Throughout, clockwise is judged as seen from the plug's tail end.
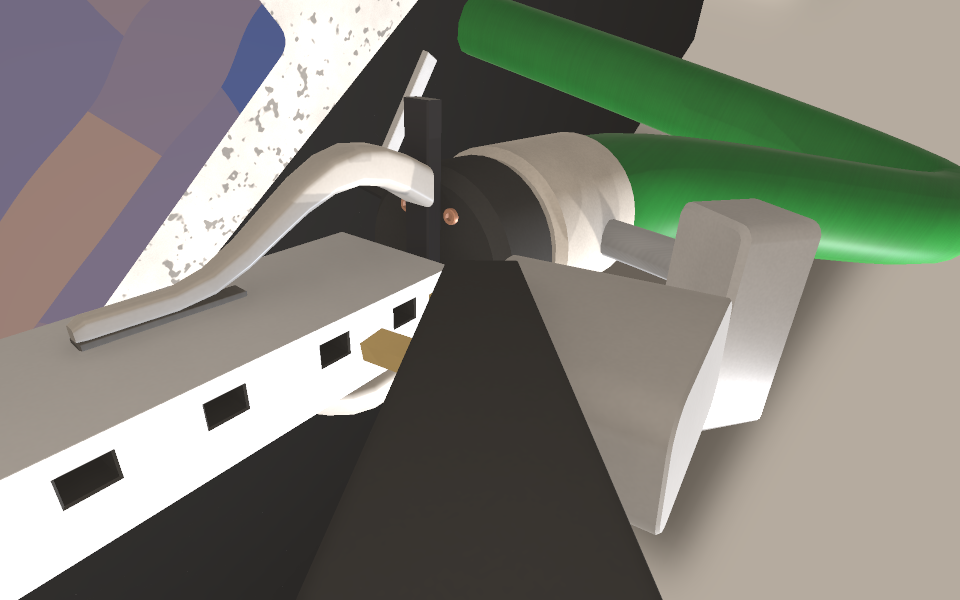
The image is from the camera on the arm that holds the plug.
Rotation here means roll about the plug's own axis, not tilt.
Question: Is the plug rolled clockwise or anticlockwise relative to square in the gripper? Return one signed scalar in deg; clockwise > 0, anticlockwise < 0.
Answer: -1.9
